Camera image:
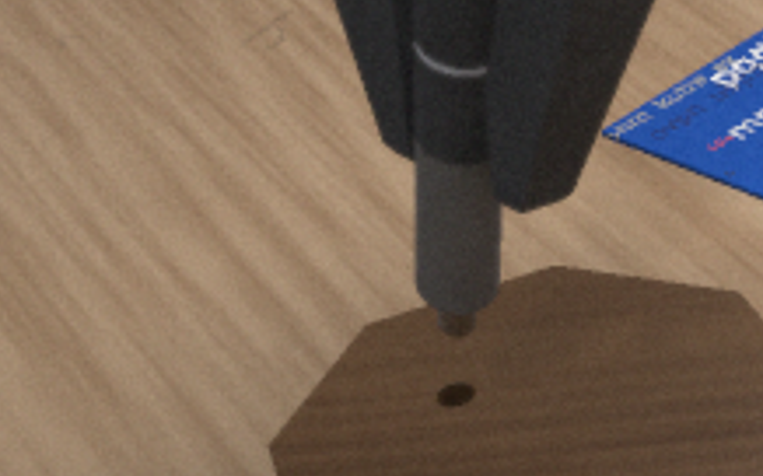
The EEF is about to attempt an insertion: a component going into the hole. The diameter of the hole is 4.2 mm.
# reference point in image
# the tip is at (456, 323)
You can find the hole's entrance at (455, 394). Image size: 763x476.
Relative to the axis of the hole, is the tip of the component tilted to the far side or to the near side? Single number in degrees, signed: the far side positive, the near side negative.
15

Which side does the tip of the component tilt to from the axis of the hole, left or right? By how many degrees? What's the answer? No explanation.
9° left

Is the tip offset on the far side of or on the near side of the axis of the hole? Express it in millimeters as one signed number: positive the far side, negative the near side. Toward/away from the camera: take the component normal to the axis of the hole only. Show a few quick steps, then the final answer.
Tip at (456, 323), hole at (455, 394)
Gap along the axis ≈ 10.5 mm
Pushed straight in, it lands at (474, 406)
Its miss has a component of 15.7 px to the near side
Scale that way ≈ 5.55 px/mm
Offset = 15.7 / 5.55 = 2.8 mm
Answer: -2.8

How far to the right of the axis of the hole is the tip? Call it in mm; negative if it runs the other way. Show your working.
Tip at (456, 323), hole at (455, 394)
Gap along the axis ≈ 10.5 mm
Pushed straight in, it lands at (474, 406)
Its miss has a component of 16.3 px right
Scale that way ≈ 9.59 px/mm
Offset = 16.3 / 9.59 = 1.7 mm
Answer: 1.7

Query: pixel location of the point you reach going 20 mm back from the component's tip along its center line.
(459, 180)

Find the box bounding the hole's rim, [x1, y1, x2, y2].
[435, 382, 474, 406]

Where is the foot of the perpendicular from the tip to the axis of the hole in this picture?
(437, 311)

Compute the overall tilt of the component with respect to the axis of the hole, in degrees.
17
